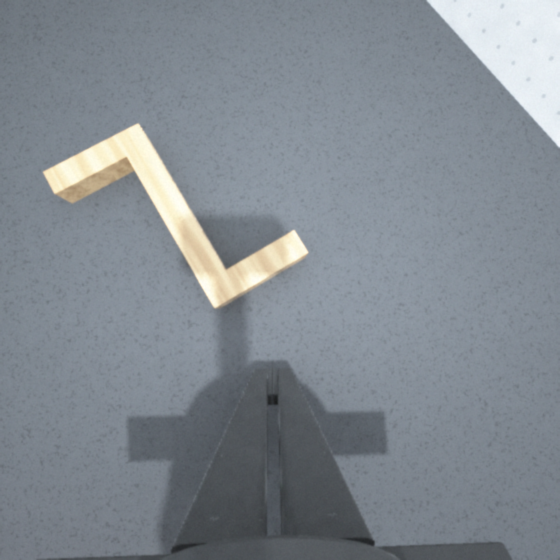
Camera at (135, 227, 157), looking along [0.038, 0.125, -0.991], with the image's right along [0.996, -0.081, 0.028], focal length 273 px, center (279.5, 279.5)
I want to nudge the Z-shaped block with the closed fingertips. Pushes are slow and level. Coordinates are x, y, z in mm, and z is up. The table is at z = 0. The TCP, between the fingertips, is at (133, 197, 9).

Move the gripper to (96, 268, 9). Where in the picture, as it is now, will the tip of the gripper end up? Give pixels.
(196, 246)

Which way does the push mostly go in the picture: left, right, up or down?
up

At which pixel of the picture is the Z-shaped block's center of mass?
(178, 216)

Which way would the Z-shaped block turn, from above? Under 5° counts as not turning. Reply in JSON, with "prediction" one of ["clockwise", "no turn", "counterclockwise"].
{"prediction": "no turn"}

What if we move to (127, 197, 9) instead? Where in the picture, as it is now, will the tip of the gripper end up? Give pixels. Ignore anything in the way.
(261, 373)
